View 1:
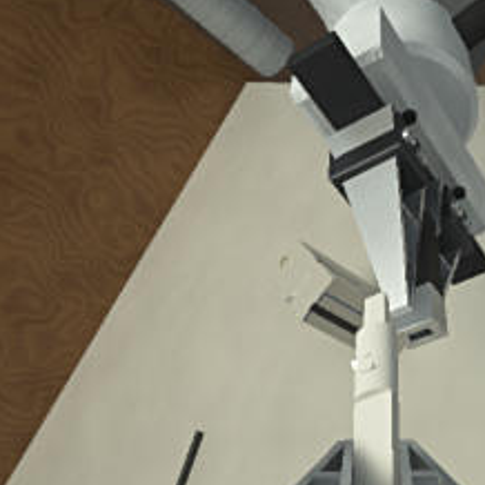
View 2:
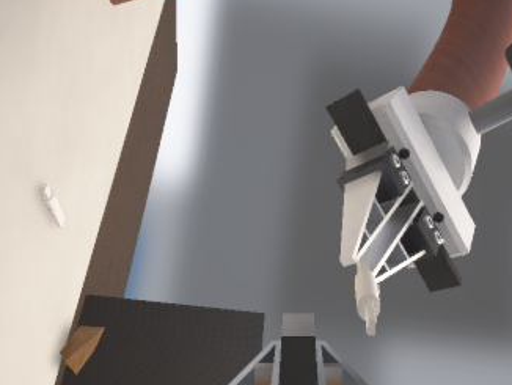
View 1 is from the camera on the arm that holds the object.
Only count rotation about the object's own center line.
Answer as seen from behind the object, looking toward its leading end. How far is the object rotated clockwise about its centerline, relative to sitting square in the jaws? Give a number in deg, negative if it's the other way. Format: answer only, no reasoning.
-31
